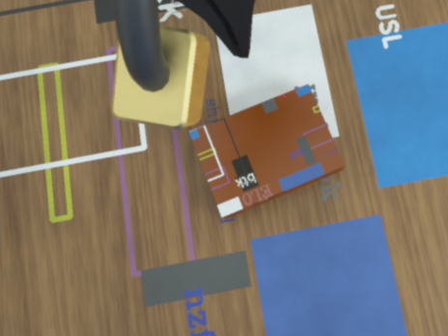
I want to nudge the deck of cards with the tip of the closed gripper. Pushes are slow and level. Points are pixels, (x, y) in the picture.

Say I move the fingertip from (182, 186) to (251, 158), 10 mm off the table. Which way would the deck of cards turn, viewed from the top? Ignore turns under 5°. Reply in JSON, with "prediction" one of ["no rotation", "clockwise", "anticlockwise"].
{"prediction": "no rotation"}
